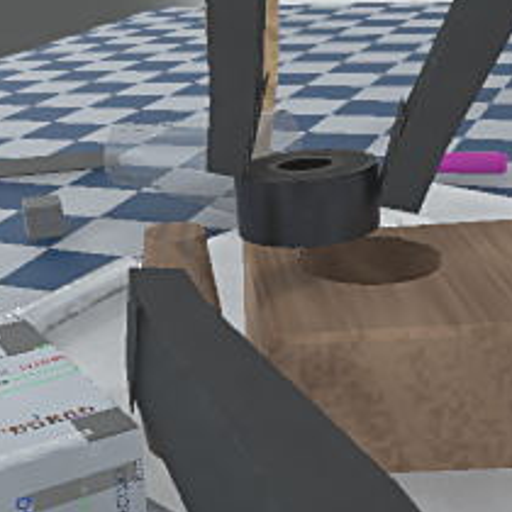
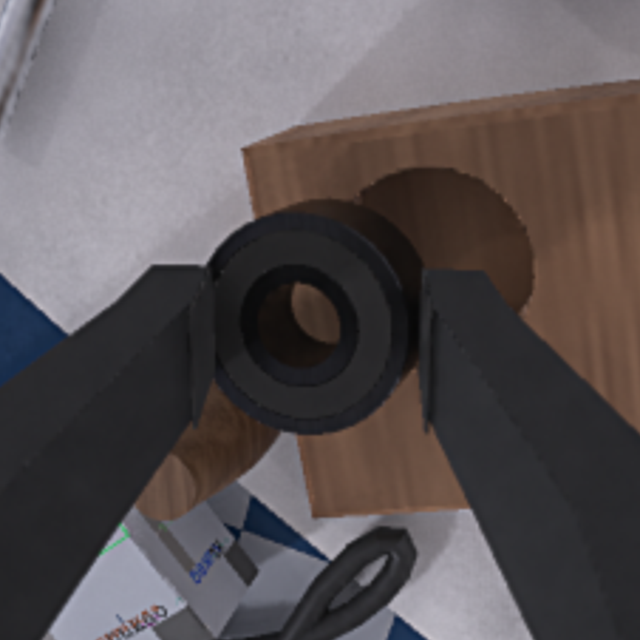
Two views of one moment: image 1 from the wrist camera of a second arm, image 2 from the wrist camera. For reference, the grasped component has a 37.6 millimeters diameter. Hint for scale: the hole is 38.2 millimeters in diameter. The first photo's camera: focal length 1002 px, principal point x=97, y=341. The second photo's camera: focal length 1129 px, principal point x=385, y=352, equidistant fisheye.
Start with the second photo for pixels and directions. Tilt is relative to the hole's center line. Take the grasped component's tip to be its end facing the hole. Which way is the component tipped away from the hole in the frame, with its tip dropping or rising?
dropping
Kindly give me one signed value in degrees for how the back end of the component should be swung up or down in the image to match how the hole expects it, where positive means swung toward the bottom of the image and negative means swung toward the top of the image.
+2.6°
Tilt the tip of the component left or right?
Left
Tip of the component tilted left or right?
Right
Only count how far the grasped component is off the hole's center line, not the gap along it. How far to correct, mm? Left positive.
-16.2 mm
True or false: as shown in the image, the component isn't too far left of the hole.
False
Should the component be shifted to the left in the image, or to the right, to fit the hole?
It should be shifted to the right.
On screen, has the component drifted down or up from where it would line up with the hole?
Down
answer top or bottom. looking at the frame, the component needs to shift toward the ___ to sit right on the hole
top
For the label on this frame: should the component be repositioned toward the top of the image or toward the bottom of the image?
Top
